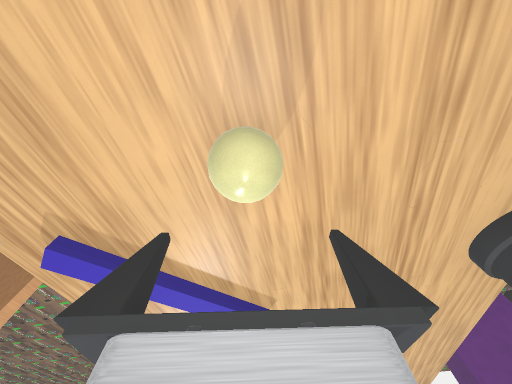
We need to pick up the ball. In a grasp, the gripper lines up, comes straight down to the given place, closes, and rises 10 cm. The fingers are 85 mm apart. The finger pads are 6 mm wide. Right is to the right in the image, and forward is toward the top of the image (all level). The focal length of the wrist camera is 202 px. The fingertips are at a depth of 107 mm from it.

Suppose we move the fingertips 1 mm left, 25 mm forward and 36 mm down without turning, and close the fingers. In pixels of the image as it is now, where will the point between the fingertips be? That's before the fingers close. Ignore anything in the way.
(247, 162)

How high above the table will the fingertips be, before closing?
21 mm

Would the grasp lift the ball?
Yes.

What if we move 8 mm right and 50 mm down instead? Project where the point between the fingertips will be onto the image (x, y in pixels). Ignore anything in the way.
(261, 185)

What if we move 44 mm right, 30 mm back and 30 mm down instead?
(310, 232)

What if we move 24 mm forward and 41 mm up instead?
(250, 277)

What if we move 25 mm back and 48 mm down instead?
(250, 213)

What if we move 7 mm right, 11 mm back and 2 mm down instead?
(262, 245)

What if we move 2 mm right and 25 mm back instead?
(255, 264)

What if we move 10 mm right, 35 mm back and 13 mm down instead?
(266, 257)

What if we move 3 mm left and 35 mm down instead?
(245, 197)
